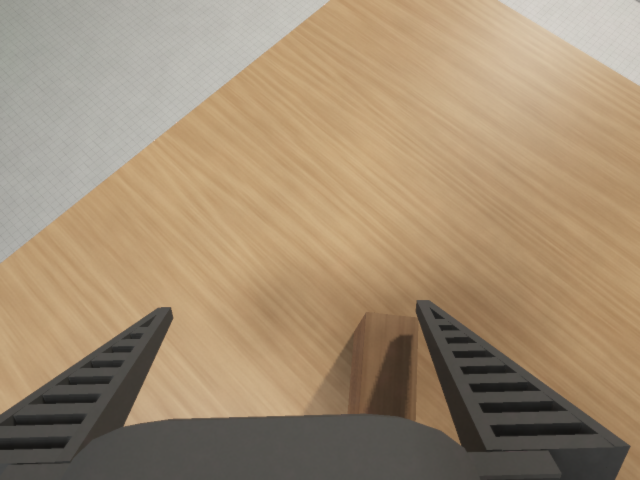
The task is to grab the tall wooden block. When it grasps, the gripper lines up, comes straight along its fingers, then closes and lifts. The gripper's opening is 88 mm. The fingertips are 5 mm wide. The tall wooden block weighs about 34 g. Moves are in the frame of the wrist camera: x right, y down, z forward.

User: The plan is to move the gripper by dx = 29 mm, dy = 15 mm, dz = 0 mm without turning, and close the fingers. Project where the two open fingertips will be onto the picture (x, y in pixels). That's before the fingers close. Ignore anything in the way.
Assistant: [253, 354] and [497, 347]

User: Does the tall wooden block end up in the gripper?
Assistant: No

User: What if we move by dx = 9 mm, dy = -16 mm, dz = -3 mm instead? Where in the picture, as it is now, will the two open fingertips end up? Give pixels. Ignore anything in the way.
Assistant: [195, 267] and [444, 260]

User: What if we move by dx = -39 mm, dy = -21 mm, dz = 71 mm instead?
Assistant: [149, 250] and [312, 246]

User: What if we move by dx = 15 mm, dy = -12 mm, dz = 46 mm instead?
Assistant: [240, 269] and [424, 264]
